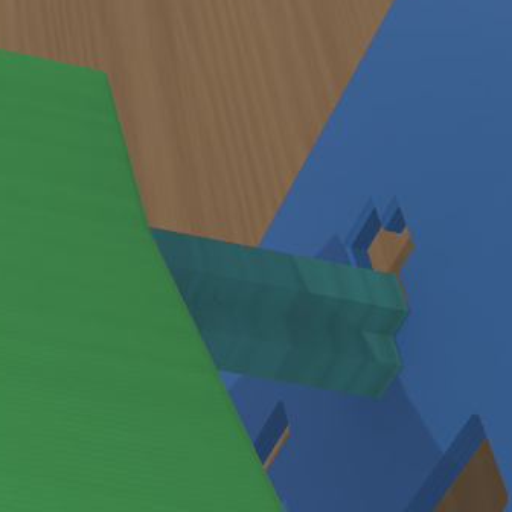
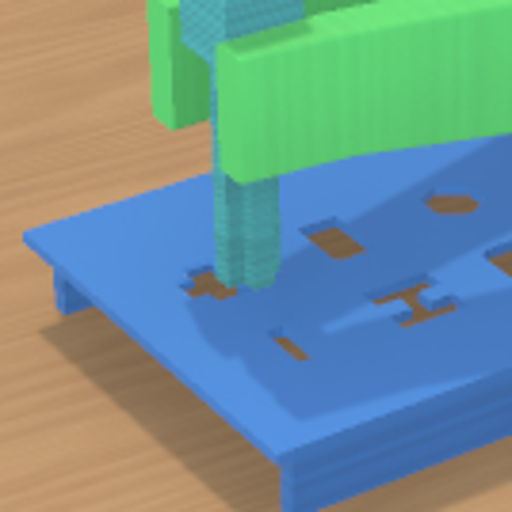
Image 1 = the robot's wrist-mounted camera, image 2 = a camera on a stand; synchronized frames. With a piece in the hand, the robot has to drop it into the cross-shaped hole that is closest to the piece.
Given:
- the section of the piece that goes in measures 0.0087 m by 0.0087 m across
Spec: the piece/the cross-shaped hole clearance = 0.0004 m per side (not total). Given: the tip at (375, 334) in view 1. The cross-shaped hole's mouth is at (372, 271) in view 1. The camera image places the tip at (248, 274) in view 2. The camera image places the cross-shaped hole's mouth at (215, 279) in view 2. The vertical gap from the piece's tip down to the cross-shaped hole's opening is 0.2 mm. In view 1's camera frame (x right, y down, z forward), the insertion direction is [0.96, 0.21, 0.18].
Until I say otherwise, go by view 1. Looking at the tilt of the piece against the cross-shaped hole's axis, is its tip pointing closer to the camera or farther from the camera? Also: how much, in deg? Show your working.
Tip at (375, 334)
10 mm back along its center line: (244, 310)
If it were straight, that would be at (244, 309)
The difference has a component of 0.3 px farther from the camera
At about 5.74 px/mm, that's 0.3 / 5.74 = 0.1 mm
Its rear end leans asin(0.1 / 10) = 1° that way, so its tip points closer to the camera
Answer: 1° closer

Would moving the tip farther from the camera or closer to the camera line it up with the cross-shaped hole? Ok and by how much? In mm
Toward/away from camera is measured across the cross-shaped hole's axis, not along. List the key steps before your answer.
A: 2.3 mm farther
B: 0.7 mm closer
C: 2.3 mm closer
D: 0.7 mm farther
View 1: tip at (375, 334), cross-shaped hole at (372, 271)
View 2: tip at (248, 274), cross-shaped hole at (215, 279)
Let g be the gap along the axis, d the offset away from view 1's camera, and s the offset downward in view 1
s ≈ 4.3 mm
In view 1 it looks -0.9 mm out along the axis: 0.89 g + 0.45 d - 0.01 s = -0.9
In view 2 it looks 0.6 mm out along the axis: 0.85 g - 0.5 d - 0.16 s = 0.6
Solving: g = 0.2 mm, d = -2.3 mm
Answer: A
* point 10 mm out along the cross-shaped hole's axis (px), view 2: (212, 220)
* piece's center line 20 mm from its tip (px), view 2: (245, 154)
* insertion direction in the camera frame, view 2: [-0.04, 0.86, 0.52]
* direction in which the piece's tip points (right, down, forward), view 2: [-0.05, 0.85, 0.52]
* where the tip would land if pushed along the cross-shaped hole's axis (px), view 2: (248, 275)
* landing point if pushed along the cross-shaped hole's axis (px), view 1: (378, 335)

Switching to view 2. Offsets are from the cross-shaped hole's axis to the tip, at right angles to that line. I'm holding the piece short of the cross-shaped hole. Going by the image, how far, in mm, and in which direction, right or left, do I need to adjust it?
4.8 mm, left
